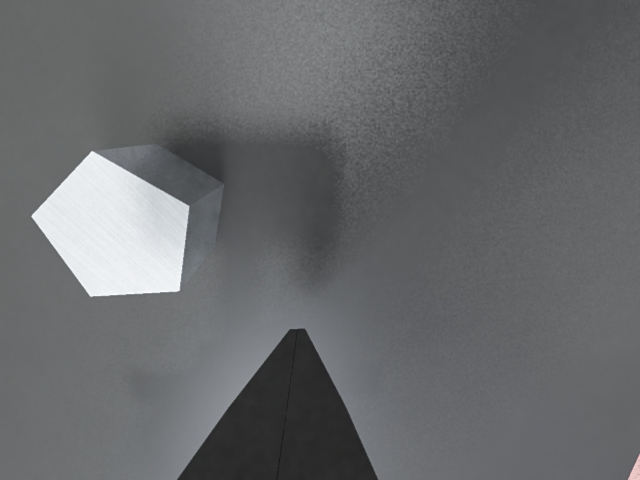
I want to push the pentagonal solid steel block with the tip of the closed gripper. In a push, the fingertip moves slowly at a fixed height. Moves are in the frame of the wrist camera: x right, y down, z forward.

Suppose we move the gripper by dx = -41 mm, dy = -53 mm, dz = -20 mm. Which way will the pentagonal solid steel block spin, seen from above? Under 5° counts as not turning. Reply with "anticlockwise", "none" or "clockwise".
anticlockwise

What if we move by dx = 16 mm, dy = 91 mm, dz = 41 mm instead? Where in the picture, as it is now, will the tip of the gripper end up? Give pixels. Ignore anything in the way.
(331, 472)

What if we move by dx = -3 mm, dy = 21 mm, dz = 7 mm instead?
(292, 378)

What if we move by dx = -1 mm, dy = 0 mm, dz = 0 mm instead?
(296, 338)
